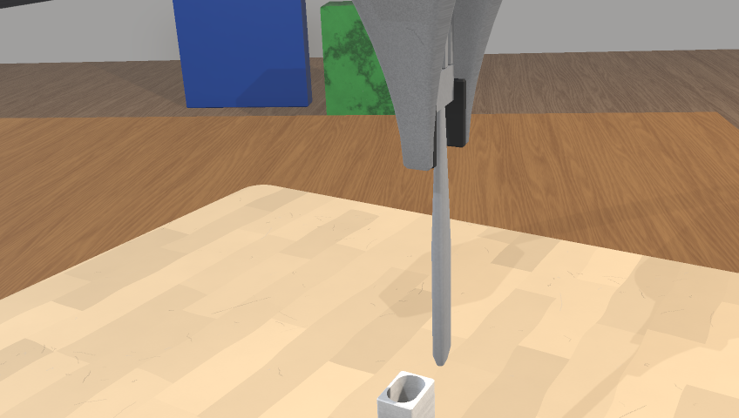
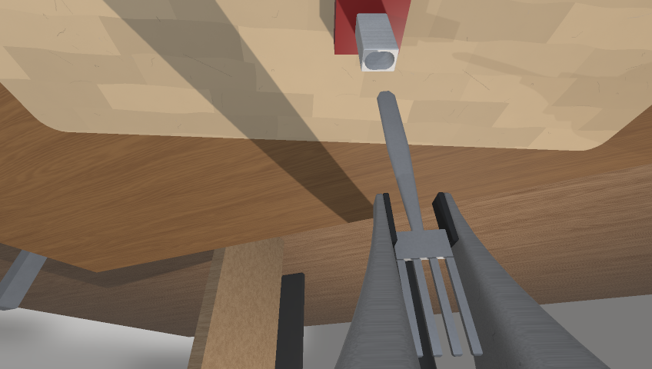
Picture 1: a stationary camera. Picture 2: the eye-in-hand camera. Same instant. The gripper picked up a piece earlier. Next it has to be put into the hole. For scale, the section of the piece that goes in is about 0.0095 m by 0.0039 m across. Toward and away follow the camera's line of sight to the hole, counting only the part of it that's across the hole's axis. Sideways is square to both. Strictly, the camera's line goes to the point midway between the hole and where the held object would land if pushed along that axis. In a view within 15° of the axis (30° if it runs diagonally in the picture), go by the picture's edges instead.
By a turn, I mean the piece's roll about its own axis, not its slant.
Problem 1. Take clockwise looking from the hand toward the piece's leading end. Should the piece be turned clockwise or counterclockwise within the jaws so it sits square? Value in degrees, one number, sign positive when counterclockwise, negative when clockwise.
-6

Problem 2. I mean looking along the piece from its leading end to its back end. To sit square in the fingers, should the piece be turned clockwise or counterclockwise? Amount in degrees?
Counterclockwise, 6°

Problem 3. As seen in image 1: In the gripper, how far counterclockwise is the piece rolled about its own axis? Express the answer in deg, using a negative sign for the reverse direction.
6

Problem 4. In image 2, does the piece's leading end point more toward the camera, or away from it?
Away
